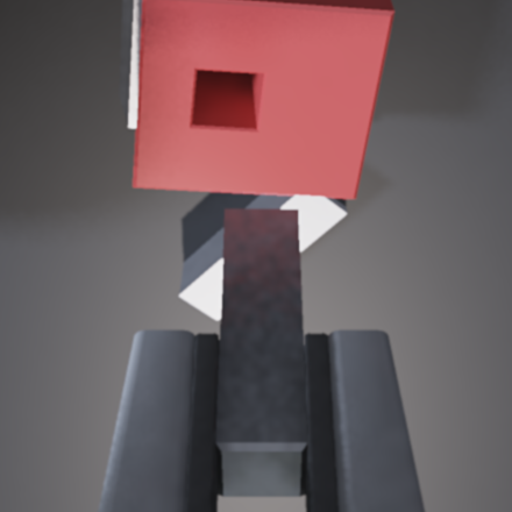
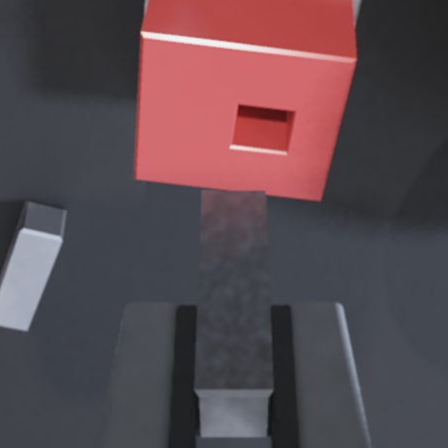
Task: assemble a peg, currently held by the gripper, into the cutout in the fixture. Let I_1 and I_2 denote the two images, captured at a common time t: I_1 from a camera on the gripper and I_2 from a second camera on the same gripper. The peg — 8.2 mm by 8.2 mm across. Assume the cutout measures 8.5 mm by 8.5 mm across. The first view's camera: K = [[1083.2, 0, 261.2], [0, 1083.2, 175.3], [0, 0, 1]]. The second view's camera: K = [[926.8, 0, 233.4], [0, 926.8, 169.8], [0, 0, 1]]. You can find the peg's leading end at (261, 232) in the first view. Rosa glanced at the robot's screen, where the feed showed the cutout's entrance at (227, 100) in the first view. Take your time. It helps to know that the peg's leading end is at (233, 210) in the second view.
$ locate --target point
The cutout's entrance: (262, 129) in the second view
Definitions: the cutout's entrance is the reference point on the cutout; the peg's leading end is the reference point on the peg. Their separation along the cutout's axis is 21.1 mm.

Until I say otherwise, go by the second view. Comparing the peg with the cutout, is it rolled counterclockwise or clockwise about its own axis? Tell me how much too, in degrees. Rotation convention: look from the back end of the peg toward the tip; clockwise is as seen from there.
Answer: counterclockwise, 6.4°
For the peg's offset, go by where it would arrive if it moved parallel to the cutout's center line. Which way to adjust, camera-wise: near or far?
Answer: Far.
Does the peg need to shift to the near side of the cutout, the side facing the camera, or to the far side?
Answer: far
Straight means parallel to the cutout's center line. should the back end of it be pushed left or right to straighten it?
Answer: left
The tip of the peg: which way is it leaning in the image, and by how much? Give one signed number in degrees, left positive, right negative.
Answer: 3.1°
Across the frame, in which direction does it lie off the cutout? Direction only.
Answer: left
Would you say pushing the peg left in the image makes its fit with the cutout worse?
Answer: Yes
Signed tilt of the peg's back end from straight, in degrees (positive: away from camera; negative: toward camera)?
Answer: -3.6°
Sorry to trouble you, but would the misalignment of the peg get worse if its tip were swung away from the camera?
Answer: Yes
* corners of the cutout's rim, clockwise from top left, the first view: (196, 70), (264, 74), (257, 130), (191, 126)
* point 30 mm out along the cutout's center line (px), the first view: (236, 257)
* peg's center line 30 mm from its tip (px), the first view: (261, 455)
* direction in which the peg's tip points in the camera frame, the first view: [0.00, -0.65, 0.76]
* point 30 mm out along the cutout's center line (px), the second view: (254, 284)
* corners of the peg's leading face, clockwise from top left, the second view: (206, 190), (261, 190), (260, 229), (207, 229)
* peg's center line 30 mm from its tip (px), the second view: (233, 401)
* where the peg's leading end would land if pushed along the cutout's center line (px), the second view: (241, 107)
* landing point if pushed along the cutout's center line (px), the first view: (252, 127)
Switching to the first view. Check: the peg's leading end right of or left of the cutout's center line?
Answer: right
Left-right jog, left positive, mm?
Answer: 3 mm
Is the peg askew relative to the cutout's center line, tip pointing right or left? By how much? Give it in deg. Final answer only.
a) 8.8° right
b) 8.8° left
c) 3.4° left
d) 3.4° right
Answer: d
